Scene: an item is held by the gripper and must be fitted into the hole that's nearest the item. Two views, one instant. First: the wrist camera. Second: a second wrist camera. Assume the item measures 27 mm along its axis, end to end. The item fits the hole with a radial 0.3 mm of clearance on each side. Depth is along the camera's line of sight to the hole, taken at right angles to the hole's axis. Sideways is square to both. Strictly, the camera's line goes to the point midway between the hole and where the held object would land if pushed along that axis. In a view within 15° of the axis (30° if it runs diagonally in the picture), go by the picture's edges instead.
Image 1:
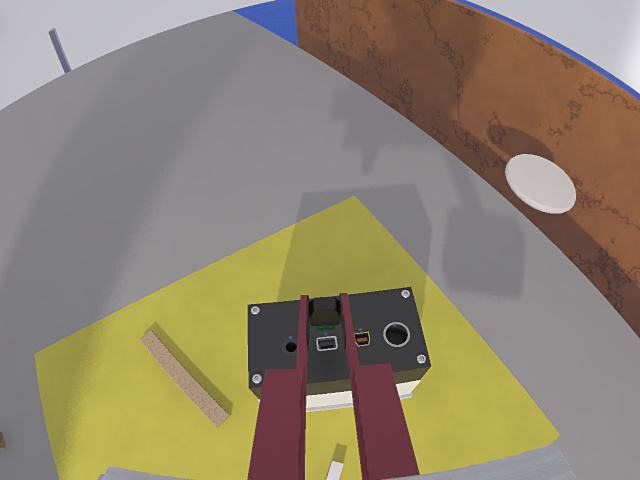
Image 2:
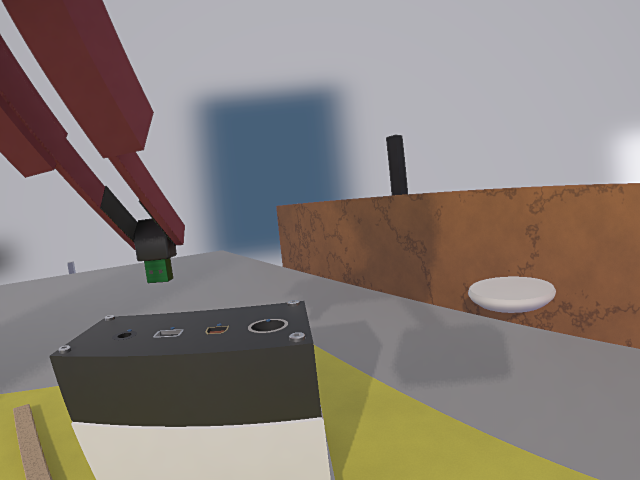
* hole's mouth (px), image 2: (168, 333)
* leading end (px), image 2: (160, 281)
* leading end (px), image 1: (325, 325)
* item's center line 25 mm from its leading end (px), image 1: (324, 304)
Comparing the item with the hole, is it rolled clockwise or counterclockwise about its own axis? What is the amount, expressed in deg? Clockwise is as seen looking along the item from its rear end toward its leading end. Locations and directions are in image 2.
clockwise, 4°
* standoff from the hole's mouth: 23 mm
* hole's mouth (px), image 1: (326, 343)
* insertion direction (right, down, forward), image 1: [0.03, 0.61, 0.79]
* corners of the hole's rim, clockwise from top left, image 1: (317, 339), (334, 337), (336, 347), (318, 349)
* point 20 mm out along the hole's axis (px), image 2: (159, 288)
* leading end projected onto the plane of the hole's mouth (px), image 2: (169, 331)
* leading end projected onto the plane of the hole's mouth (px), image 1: (326, 339)
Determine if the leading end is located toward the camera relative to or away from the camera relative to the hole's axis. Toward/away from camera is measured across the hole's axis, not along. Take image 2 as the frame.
away
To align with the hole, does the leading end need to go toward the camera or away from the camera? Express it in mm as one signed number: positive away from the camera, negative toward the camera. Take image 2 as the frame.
-2
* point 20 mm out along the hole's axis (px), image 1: (326, 330)
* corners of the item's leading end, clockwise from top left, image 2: (147, 283), (153, 280), (173, 278), (168, 281)
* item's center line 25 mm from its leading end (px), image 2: (152, 222)
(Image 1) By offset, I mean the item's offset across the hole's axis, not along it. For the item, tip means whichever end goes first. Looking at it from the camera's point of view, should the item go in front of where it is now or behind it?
front
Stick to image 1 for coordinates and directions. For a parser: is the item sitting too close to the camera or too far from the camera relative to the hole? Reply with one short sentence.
It is too far from the camera.
